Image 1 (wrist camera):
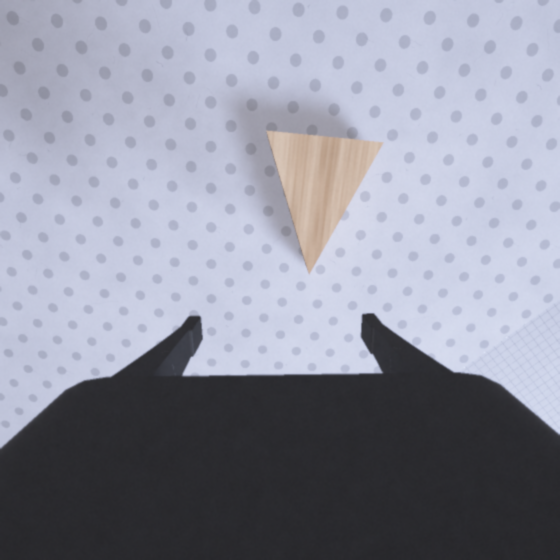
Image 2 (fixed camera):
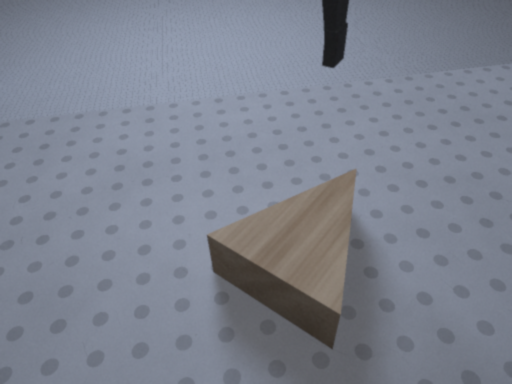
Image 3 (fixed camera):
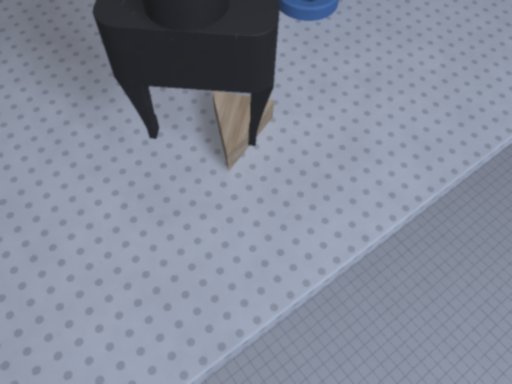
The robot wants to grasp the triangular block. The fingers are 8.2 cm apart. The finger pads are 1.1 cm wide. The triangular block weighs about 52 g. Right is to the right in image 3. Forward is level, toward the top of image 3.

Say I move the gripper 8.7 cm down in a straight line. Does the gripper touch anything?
Yes.
